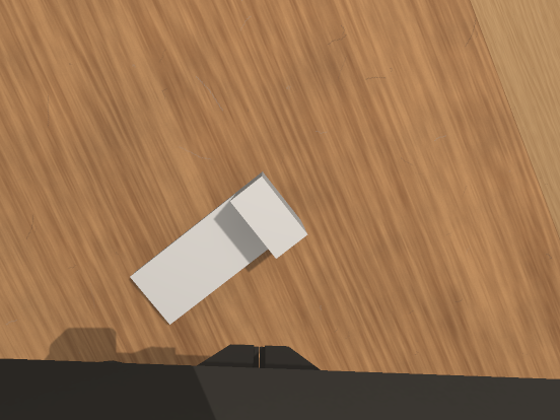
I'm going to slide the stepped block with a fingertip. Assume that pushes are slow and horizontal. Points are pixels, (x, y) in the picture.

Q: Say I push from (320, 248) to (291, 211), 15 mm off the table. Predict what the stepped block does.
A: It slides, and turns counterclockwise by about 25° (seen from above).
